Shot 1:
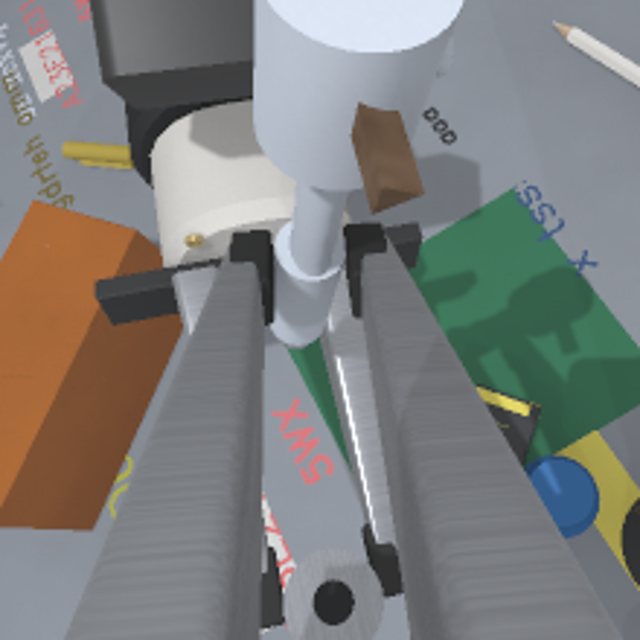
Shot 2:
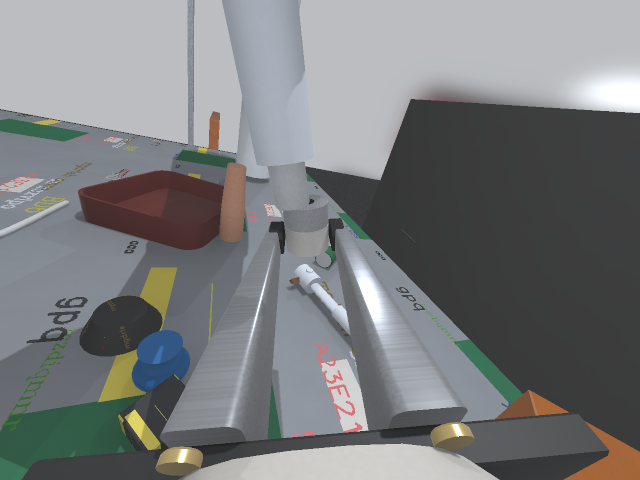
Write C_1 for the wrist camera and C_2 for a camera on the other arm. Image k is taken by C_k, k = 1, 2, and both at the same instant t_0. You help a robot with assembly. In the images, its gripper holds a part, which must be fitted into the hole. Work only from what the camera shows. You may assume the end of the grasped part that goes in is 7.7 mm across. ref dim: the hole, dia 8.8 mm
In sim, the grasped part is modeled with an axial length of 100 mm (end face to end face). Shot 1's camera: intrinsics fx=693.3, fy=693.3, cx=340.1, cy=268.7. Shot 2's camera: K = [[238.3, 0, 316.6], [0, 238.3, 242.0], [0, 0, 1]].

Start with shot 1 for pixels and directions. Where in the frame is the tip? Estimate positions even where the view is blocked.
x=295, y=333
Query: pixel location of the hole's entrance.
x=333, y=602
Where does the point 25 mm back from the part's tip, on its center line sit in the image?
x=303, y=290
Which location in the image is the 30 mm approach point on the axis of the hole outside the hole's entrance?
x=339, y=603
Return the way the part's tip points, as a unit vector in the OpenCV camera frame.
[-0.12, 0.41, 0.90]
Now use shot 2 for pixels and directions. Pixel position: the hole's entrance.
x=305, y=201
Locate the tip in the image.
x=292, y=204
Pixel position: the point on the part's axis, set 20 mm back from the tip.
x=276, y=101
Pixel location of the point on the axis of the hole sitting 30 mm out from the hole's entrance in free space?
x=301, y=129
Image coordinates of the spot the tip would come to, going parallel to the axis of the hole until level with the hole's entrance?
x=298, y=271
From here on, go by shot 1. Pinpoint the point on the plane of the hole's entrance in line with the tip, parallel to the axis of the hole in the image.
x=296, y=359
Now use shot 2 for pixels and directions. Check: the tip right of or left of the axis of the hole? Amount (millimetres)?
3.8 mm left
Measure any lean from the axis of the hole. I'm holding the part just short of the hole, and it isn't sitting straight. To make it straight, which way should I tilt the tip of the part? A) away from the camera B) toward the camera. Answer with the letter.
A
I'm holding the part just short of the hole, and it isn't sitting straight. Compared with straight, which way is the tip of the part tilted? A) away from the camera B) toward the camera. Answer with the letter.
B
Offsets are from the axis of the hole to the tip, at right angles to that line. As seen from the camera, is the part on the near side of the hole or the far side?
near
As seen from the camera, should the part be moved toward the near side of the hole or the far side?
far
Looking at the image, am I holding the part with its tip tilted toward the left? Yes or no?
No
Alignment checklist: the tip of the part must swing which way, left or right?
left
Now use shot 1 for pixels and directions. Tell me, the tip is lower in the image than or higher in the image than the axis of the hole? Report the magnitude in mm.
53.6 mm higher
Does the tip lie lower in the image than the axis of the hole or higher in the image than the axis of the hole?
higher
